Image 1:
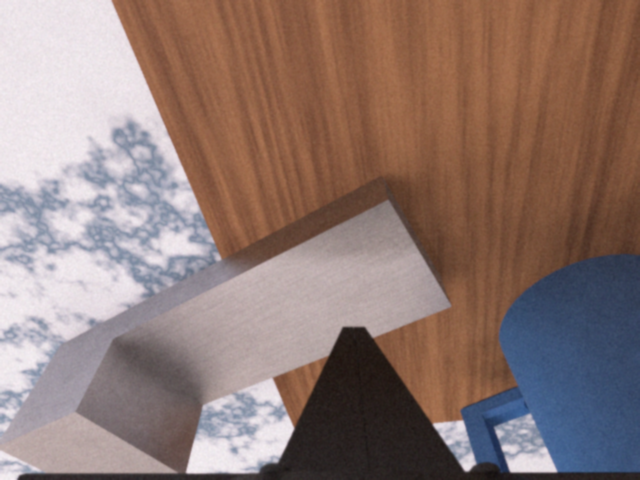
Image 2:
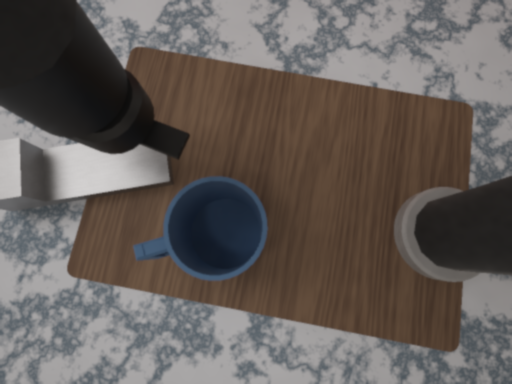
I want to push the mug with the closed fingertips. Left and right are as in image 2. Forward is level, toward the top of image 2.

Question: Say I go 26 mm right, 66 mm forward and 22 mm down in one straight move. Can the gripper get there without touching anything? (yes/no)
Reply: yes
